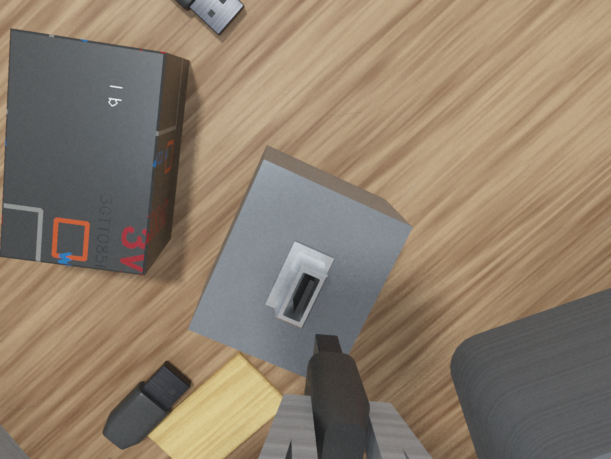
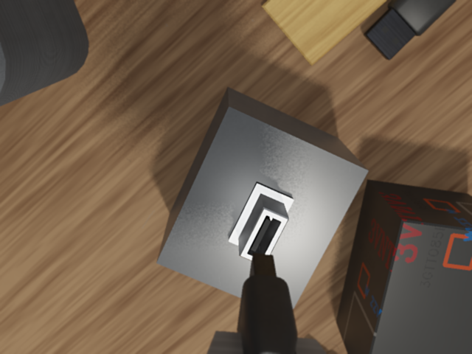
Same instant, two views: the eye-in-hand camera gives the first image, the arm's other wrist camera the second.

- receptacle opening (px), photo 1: [301, 297]
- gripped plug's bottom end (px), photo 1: [323, 362]
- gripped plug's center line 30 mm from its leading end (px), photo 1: [339, 441]
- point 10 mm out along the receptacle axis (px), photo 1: [303, 311]
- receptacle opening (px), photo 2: [264, 237]
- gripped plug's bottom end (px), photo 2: [259, 278]
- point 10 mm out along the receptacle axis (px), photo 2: [266, 252]
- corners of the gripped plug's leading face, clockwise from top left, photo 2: [252, 252], [273, 254], [266, 304], [245, 302]
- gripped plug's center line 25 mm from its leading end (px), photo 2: [266, 348]
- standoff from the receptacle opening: 31 mm
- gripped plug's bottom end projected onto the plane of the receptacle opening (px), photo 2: [252, 226]
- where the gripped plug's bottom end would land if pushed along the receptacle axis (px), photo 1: [314, 309]
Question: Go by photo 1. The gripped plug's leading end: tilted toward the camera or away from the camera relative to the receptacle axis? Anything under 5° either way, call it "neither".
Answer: neither
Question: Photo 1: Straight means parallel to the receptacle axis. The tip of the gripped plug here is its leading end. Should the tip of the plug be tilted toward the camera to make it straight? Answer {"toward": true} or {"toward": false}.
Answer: {"toward": true}
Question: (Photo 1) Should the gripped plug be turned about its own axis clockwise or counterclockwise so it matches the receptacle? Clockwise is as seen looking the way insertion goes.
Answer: clockwise
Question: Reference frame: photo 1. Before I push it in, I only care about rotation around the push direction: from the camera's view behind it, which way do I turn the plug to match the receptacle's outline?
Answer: Clockwise
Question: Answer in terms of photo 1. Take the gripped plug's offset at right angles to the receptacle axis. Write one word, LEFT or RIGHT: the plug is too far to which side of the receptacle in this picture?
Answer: RIGHT
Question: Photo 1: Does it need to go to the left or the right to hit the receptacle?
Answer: left
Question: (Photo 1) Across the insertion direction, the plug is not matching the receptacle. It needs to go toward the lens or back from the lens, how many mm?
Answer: Toward the lens, 4 mm.
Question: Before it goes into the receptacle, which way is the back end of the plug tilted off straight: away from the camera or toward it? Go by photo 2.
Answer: The back end is tilted 2° away from the camera.
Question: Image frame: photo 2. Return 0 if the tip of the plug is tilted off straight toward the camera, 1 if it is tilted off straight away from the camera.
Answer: 0
